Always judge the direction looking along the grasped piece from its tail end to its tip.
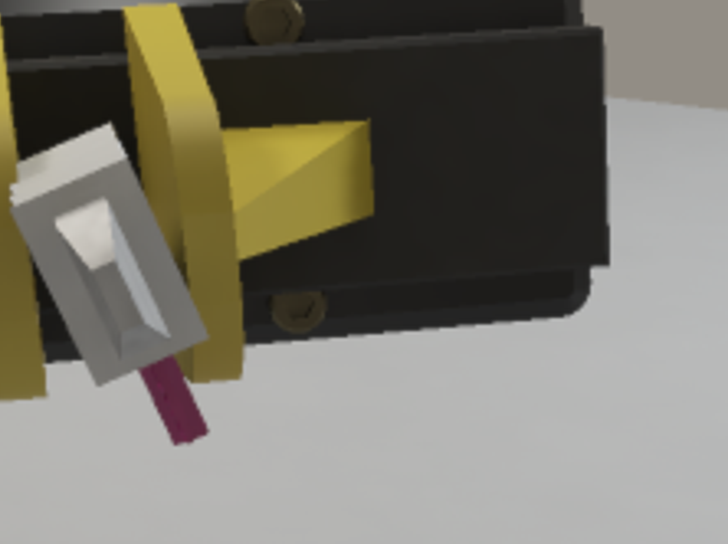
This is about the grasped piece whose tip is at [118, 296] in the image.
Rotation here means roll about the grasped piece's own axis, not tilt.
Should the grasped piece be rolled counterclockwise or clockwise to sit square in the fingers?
Counterclockwise

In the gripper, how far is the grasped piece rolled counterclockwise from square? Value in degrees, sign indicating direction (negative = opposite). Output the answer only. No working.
-18.9
